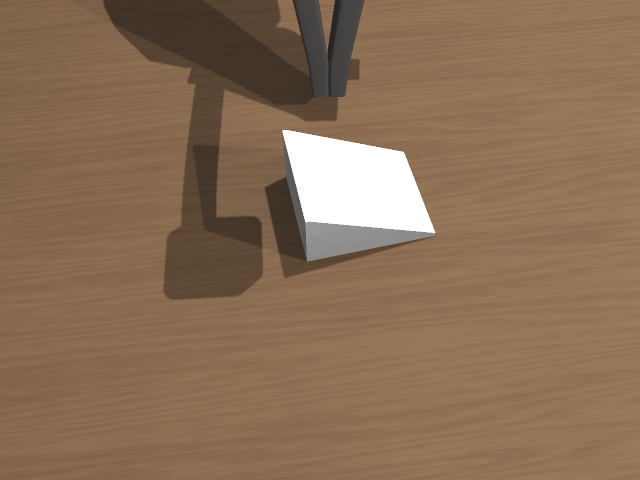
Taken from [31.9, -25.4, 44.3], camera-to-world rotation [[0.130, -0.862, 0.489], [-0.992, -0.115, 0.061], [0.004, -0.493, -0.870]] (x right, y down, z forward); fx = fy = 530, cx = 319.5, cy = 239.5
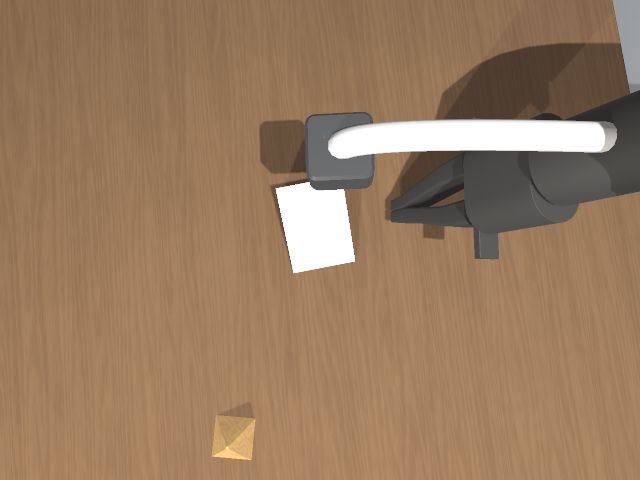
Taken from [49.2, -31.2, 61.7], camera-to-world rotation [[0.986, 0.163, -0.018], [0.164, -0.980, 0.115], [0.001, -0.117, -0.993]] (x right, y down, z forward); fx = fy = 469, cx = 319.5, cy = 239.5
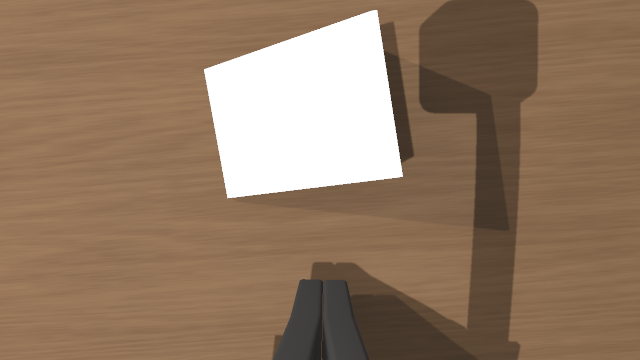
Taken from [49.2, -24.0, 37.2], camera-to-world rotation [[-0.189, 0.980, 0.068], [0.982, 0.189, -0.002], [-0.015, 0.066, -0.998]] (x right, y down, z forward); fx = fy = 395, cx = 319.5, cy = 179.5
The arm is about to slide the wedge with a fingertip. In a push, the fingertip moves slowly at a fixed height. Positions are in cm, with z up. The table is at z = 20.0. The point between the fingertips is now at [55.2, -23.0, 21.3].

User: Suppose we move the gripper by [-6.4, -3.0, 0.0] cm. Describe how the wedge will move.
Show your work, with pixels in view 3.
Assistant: The push goes from [322, 302] to [278, 135].
In view 3, it goes mostly up.
The center of mass is at [318, 114].
The push's line passes left of the center of mass.
Pushing up, left of the center of mass, turns it clockwise.
Answer: It slides, and turns clockwise by about 30° (seen from above).

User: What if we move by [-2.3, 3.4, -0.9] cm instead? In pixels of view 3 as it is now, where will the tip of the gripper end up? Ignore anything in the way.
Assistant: [410, 257]
